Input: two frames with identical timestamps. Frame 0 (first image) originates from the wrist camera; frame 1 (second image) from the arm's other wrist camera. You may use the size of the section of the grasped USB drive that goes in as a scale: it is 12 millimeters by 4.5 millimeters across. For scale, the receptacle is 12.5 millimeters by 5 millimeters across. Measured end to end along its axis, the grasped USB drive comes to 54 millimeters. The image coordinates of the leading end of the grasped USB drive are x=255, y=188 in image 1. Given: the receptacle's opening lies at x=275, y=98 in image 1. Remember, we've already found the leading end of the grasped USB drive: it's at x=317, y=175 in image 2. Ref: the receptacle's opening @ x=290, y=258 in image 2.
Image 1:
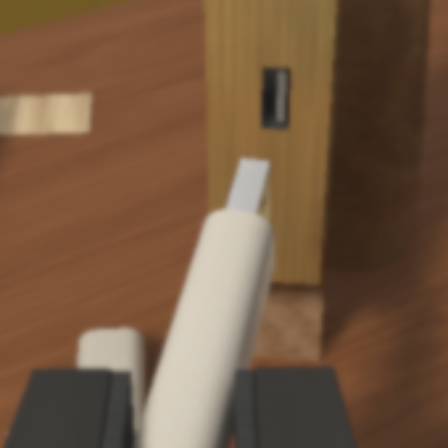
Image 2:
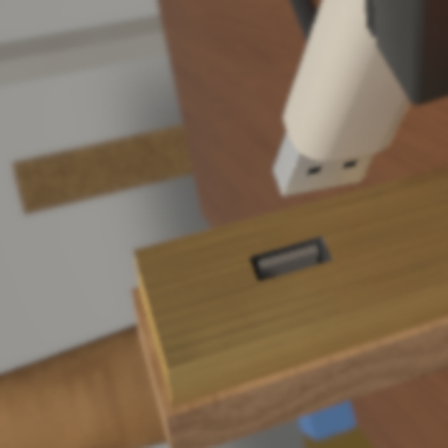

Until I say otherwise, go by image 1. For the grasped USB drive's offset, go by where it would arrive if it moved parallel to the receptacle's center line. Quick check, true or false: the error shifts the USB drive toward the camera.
False
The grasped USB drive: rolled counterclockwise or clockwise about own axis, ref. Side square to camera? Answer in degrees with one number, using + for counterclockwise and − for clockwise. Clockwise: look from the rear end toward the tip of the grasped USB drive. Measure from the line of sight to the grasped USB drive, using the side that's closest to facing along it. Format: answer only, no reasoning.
11.7
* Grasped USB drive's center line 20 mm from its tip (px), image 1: x=229, y=284
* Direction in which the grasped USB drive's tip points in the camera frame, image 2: [-0.31, 0.57, 0.76]
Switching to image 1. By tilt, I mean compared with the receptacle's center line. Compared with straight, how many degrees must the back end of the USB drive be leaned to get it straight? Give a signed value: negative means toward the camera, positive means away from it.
-8.3°
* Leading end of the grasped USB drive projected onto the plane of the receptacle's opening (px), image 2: x=309, y=263
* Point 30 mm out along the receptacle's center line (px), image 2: x=298, y=140
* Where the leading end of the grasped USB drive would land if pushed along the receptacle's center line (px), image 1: x=264, y=110
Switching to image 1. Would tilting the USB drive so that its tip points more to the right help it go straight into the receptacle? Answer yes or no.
no
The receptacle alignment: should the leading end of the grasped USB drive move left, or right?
Right
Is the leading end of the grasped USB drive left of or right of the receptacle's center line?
Left
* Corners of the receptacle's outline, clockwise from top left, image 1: x=261, y=66, x=291, y=67, x=289, y=130, x=260, y=129
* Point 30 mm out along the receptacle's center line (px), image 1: x=265, y=201
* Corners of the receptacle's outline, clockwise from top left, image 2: x=248, y=256, x=322, y=235, x=332, y=260, x=257, y=282
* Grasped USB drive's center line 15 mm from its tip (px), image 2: x=343, y=114
